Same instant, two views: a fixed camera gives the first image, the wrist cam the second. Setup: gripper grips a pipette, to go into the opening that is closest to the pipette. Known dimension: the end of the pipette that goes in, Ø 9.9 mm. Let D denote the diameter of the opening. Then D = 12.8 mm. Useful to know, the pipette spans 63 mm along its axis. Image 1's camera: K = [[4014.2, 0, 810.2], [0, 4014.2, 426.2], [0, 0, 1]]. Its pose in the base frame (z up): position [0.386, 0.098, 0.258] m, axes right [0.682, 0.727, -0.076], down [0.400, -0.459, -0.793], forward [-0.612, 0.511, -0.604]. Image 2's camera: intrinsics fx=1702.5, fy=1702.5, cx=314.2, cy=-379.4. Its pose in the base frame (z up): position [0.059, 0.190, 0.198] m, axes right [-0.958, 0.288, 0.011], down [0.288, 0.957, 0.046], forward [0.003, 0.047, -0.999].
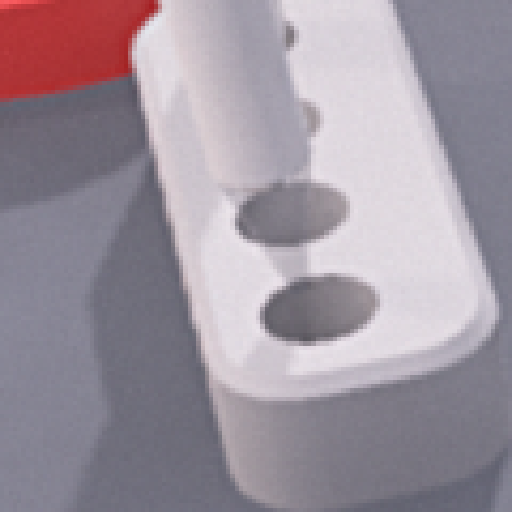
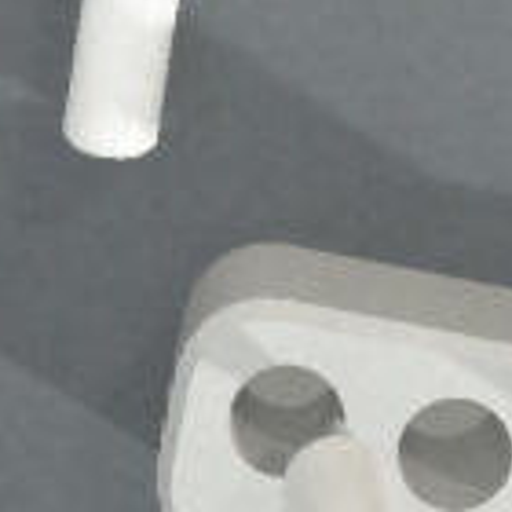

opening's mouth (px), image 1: x=319, y=308
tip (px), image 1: x=299, y=290
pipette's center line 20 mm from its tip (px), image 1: x=253, y=130
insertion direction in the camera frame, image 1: [0.08, 0.79, 0.60]
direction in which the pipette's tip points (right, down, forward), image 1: [0.16, 0.80, 0.58]
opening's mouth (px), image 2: x=286, y=421
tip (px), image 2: x=323, y=416
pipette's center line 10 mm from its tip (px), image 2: x=331, y=459
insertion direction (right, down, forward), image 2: [-0.01, -0.05, 1.00]
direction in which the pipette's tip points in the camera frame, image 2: [-0.07, 0.02, 1.00]
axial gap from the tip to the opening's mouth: 0.000 m
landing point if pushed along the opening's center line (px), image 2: x=323, y=415
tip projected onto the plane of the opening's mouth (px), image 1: x=299, y=292
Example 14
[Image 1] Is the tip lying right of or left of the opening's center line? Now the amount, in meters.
0.002 m left
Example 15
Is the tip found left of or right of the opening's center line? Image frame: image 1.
left
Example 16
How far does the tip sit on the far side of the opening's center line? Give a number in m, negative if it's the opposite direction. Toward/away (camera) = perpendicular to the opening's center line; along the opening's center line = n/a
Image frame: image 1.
0.004
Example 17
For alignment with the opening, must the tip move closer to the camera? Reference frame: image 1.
yes
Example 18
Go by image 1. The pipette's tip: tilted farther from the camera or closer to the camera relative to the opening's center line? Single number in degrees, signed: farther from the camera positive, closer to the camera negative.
-2
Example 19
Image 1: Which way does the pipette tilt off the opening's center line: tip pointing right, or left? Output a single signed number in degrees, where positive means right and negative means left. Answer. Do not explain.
4
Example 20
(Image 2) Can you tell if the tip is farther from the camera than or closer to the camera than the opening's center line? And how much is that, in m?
0.001 m closer
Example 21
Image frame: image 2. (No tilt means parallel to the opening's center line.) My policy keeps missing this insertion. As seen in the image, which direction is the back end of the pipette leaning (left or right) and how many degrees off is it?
Right, 4 degrees
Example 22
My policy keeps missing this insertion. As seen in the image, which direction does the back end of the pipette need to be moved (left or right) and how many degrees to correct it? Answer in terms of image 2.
Left, 4 degrees
